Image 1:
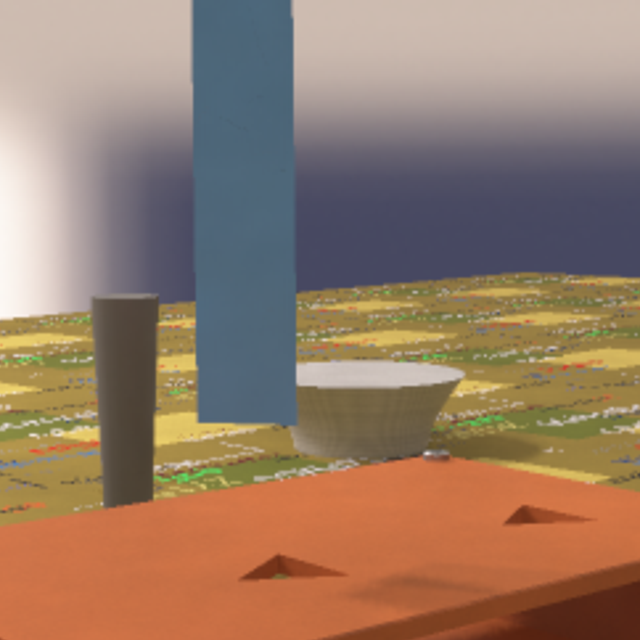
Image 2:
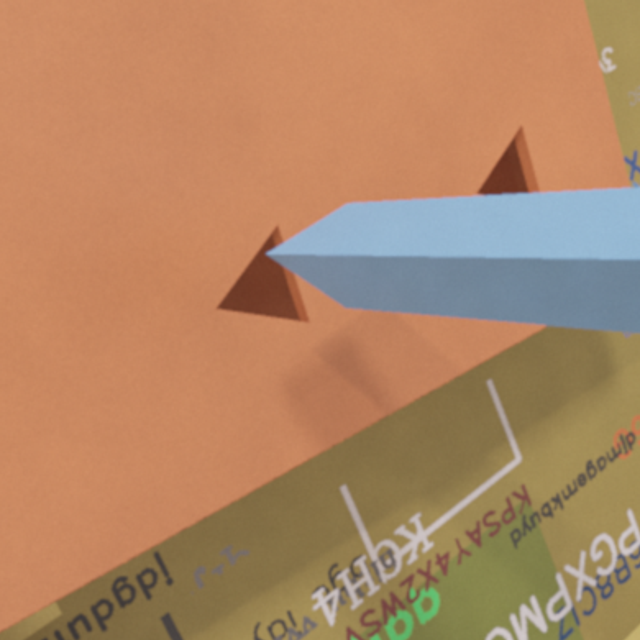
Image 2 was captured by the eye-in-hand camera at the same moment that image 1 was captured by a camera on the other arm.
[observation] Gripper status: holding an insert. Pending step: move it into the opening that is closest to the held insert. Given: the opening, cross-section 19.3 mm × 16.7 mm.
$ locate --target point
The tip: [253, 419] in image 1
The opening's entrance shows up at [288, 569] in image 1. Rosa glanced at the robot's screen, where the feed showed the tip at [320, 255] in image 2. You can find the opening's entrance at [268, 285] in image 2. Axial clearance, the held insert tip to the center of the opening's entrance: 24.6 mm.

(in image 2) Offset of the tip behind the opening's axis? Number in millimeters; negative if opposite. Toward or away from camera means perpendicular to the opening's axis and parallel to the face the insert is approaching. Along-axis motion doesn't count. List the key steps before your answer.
Image 2: tip at [320, 255], opening at [268, 285]
Image 1: tip at [253, 419], opening at [288, 569]
Let g be the gap along the axis, d the offset away from image 2's camera, and s the offset downward in image 2
s ≈ -5.4 mm
In image 2 it looks 7.9 mm out along the axis: 0.48 g + 0.88 d + 0.02 s = 7.9
In image 1 it looks 24.9 mm out along the axis: 0.97 g + 0.07 d - 0.24 s = 24.9
Solving: g = 24.6 mm, d = -4.3 mm
Answer: -4.3
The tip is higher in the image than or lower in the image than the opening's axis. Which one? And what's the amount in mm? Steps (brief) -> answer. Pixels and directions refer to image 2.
Tip at [320, 255], opening at [268, 285]
Gap along the axis ≈ 24.6 mm
Pushed straight in, it lands at [248, 254]
Its miss has a component of 30.4 px toward the top of the picture
Scale that way ≈ 5.61 px/mm
Offset = 30.4 / 5.61 = 5.4 mm
Answer: Higher, 5.4 mm
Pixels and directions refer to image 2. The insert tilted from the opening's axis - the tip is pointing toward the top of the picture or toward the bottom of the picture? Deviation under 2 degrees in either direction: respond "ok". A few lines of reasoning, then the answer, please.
Tip at [320, 255]
50 mm back along its center line: [531, 258]
If it were straight, that would be at [531, 258]
The difference has a component of 0.0 px toward the top of the picture
At about 8.1 px/mm, that's 0.0 / 8.1 = 0.0 mm
Its tail end leans asin(0.0 / 50) = 0° that way
Answer: ok
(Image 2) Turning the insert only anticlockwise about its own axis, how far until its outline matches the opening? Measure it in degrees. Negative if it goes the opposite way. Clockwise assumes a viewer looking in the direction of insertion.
+22
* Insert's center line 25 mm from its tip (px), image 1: [251, 271]
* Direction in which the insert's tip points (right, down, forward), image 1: [0.01, 1.00, 0.06]
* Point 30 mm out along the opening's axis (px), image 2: [360, 290]
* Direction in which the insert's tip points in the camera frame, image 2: [-0.60, -0.02, 0.80]
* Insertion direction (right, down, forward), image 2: [-0.60, -0.02, 0.80]
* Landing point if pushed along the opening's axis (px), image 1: [255, 564]
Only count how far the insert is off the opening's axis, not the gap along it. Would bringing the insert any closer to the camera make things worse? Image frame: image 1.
No
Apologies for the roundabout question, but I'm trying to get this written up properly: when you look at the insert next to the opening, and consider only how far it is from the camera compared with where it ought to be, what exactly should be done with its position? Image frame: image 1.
Move it closer to the camera
